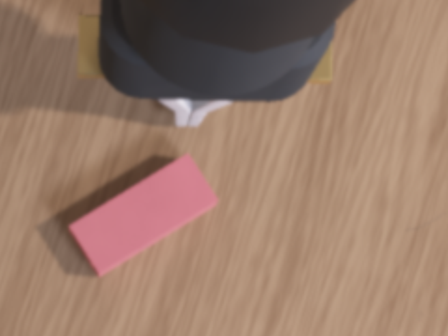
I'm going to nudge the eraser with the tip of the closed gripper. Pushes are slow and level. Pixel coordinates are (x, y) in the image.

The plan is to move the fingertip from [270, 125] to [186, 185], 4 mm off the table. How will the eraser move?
It slides along with almost no turn.
